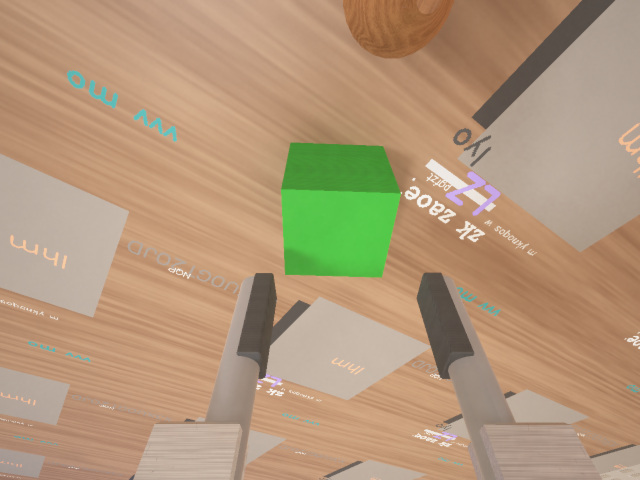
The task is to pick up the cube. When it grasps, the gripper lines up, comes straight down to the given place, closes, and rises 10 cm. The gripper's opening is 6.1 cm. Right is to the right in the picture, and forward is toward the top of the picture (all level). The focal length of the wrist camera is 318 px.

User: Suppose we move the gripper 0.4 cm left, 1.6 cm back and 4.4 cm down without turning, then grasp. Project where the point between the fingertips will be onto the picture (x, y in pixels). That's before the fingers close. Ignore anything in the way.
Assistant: [334, 247]

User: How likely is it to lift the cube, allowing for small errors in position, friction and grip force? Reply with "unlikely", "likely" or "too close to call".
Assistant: likely
